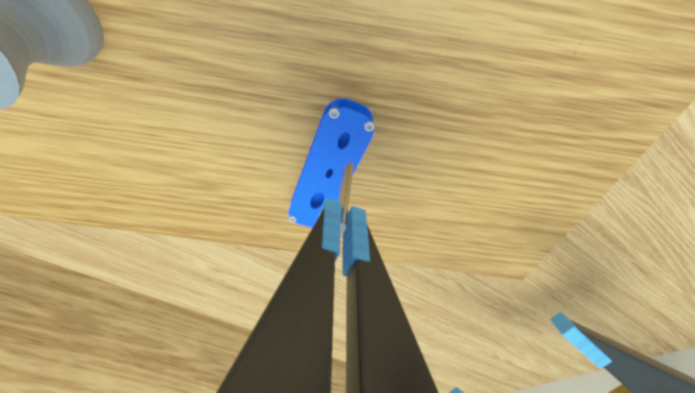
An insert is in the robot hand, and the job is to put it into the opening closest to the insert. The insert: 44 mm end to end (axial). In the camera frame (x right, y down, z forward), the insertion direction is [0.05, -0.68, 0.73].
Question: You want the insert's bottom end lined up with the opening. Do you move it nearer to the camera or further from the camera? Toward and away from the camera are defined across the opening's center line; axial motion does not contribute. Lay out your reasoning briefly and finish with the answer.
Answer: Leading end at (347, 169), opening at (343, 141)
Gap along the axis ≈ 32.3 mm
Pushed straight in, it lands at (350, 139)
Its miss has a component of 2.2 px nearer to the camera
Scale that way ≈ 1.27 px/mm
Offset = 2.2 / 1.27 = 1.7 mm
Answer: Further
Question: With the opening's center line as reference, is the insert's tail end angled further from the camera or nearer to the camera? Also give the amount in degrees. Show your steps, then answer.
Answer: Leading end at (347, 169)
30 mm back along its center line: (342, 208)
If it were straight, that would be at (345, 204)
The difference has a component of 4.4 px further from the camera
At about 1.34 px/mm, that's 4.4 / 1.34 = 3.3 mm
Its tail end leans asin(3.3 / 30) = 6° that way, so its leading end points nearer to the camera
Answer: Further, 6°
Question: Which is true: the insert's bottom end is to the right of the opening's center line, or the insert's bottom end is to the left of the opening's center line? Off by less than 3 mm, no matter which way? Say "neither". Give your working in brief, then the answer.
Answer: Leading end at (347, 169), opening at (343, 141)
Gap along the axis ≈ 32.3 mm
Pushed straight in, it lands at (350, 139)
Its miss has a component of 6.2 px to the right
Scale that way ≈ 1.48 px/mm
Offset = 6.2 / 1.48 = 4.2 mm
Answer: Right
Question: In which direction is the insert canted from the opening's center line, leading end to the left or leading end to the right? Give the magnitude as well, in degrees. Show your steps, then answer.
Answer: Leading end at (347, 169)
30 mm back along its center line: (342, 208)
If it were straight, that would be at (345, 204)
The difference has a component of 2.6 px to the left
At about 1.88 px/mm, that's 2.6 / 1.88 = 1.4 mm
Its tail end leans asin(1.4 / 30) = 3° that way, so its leading end points to the right
Answer: Right, 3°
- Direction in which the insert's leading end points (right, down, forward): [0.10, -0.75, 0.66]
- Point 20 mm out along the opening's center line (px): (341, 159)
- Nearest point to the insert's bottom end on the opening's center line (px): (340, 171)
